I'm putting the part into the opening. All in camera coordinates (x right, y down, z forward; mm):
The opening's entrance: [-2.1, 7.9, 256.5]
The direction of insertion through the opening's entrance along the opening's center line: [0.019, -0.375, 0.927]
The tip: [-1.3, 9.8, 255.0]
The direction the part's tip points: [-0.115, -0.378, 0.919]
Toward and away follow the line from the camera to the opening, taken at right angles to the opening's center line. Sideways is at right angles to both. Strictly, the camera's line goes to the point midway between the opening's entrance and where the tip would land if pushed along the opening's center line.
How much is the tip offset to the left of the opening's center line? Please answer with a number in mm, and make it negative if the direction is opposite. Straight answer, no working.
-0.9
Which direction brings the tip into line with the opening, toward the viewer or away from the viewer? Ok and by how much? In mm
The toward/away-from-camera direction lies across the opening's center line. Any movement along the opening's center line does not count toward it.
Toward, 1.1 mm
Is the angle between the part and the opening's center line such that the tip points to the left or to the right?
Left
